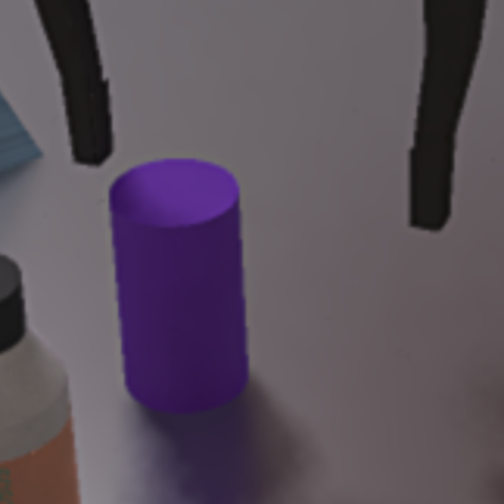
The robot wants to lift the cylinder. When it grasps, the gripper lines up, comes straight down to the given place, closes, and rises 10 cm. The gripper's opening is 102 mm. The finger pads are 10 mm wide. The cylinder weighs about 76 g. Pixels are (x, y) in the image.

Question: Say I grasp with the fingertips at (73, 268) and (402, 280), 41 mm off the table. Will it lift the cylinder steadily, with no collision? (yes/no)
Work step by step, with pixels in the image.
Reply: Way in: clear.
The fingers overlap it by 28 mm from their tips.
Width at the pads: 39 mm
Once gripped, the pads press on it head-on.
Weight: about 76 g
Center of mass: (180, 286), 2 mm horizontally from the middle of where it's gripped
The pads can hold that.
Answer: yes
